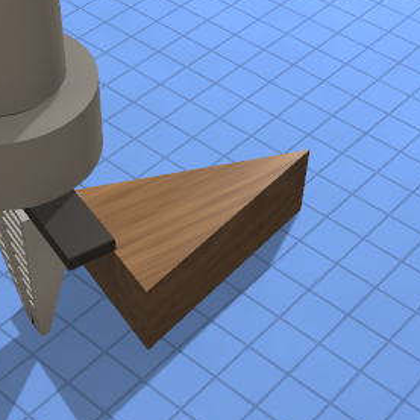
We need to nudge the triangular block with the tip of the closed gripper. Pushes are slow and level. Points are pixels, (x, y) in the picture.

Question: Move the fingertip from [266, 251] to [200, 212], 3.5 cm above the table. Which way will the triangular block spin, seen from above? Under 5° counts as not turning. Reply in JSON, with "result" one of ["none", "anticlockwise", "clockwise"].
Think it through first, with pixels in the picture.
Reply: In the picture, it goes mostly left.
The center of mass is at [177, 238]. Projected to the push's height, it's at [177, 218].
The push's line passes above the center of mass.
Pushing left, above the center of mass, turns it counterclockwise.
Answer: {"result": "anticlockwise"}
